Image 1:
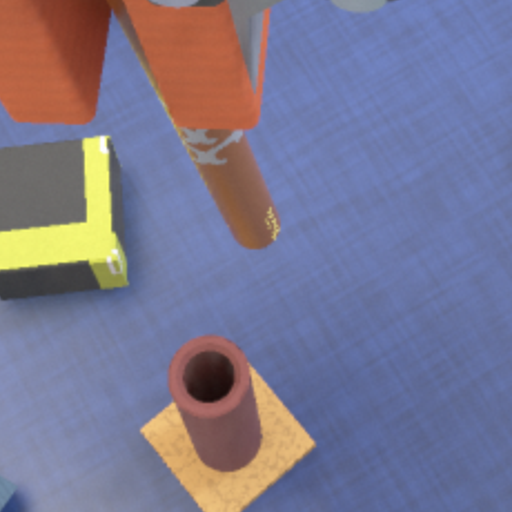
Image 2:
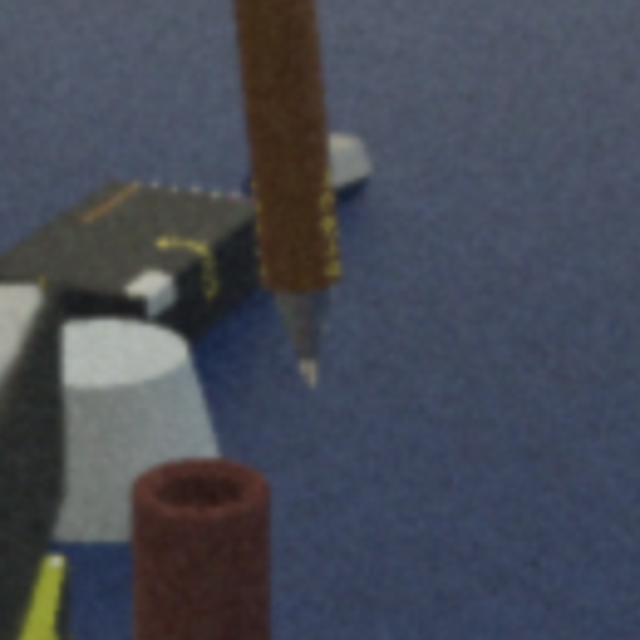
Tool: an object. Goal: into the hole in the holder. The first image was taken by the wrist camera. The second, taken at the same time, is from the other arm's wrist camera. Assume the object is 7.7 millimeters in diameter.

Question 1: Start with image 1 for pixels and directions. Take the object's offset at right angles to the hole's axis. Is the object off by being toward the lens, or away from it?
Away from the lens, 17.9 mm.
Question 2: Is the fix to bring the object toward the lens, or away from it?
Toward the lens, 17.9 mm.
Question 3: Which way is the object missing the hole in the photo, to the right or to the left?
It's missing it to the right.
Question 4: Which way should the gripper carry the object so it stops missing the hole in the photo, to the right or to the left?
It should carry it to the left.
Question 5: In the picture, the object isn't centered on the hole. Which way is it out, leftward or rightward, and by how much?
Rightward, 12.7 mm
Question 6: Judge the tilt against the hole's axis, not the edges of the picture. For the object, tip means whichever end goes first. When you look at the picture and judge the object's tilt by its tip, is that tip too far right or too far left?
The tip is too far right.
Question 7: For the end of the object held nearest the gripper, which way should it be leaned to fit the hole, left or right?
right
